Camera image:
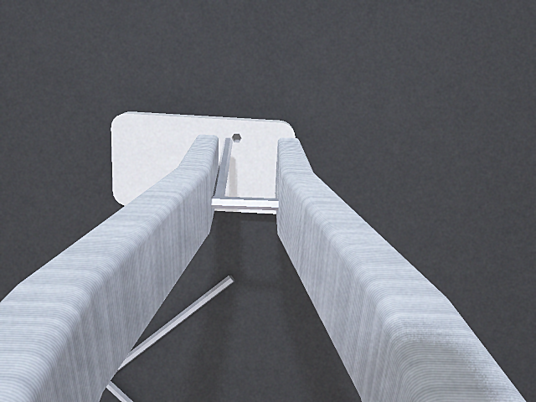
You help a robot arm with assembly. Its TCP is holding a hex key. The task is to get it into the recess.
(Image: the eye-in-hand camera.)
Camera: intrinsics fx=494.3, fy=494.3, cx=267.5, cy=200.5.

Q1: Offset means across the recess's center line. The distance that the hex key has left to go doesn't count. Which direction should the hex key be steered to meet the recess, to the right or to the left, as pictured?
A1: It should be steered to the right.
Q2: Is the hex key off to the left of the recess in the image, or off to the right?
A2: It's off to the left.
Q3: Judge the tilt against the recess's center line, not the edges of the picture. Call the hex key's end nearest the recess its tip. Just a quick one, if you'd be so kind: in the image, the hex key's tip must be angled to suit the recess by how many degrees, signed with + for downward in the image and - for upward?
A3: +11.2°
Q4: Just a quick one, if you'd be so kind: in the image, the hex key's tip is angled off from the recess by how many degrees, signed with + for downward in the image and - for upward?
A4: -11.2°
